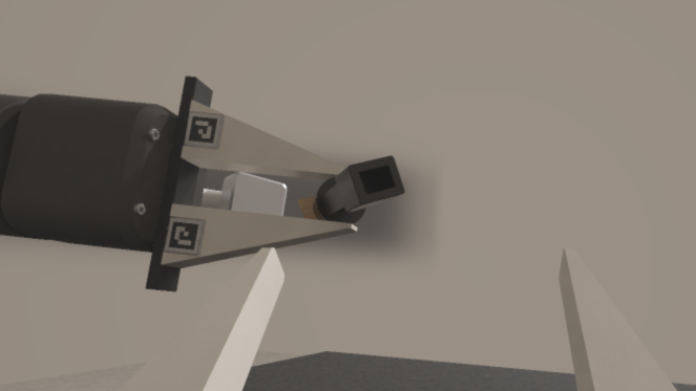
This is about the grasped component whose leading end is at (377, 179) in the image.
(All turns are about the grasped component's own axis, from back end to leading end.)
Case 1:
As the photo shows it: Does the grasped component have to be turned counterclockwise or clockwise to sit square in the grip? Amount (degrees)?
27° clockwise
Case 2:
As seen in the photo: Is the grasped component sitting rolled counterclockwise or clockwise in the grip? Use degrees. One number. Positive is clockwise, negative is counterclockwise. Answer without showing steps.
-27
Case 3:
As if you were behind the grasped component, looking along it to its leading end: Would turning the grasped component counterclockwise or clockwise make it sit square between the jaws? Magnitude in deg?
27° counterclockwise
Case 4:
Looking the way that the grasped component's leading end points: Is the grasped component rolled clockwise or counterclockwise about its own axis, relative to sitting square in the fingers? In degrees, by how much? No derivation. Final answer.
27° clockwise
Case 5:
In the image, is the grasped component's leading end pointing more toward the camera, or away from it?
Toward
